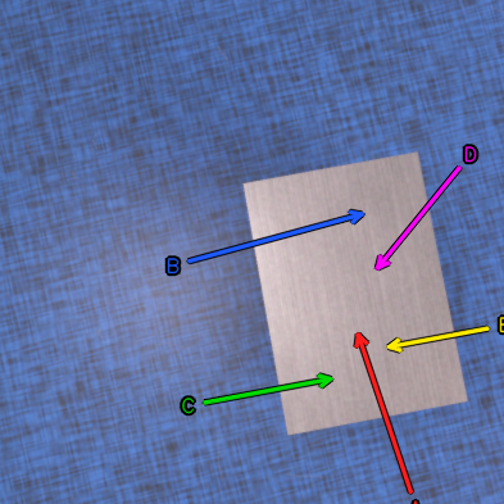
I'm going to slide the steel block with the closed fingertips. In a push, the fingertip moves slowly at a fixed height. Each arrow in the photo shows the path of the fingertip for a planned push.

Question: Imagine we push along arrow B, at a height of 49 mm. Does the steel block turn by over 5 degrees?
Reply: Yes.
